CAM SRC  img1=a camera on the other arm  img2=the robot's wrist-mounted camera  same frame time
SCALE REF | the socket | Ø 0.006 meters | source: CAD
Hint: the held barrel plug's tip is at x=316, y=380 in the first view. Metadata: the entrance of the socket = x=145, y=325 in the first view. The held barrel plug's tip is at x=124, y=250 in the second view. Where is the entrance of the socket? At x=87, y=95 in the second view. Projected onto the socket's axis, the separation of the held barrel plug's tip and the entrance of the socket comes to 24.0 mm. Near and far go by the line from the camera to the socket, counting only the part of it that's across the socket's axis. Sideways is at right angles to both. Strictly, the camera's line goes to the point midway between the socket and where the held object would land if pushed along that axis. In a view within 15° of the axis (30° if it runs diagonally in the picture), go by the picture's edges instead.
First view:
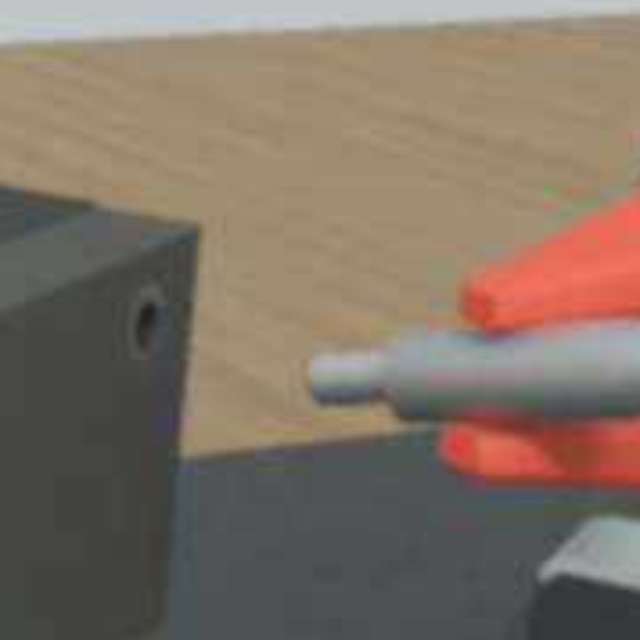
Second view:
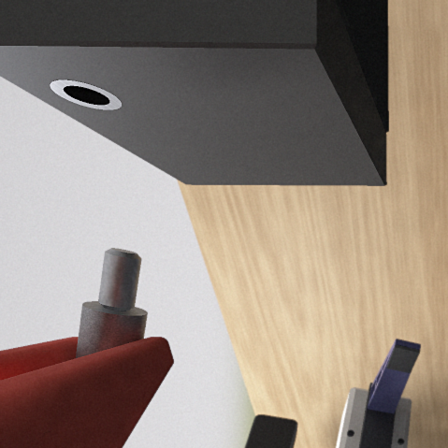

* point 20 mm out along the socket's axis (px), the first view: x=310, y=358
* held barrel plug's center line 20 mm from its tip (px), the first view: x=489, y=374
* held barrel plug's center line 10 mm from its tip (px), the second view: x=116, y=303
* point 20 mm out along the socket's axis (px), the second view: x=89, y=216
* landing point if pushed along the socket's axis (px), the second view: x=122, y=119
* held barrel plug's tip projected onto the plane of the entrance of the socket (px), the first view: x=113, y=338

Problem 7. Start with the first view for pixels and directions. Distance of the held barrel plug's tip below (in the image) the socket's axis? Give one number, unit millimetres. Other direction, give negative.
2

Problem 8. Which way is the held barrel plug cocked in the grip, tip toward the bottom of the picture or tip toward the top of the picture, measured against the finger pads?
down

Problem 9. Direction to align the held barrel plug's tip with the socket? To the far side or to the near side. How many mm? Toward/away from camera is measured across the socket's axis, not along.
8 mm to the far side

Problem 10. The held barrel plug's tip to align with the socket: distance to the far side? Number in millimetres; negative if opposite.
8

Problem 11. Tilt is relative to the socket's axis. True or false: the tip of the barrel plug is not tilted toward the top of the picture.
True

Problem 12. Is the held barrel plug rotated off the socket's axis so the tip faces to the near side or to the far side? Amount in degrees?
13.8° to the far side
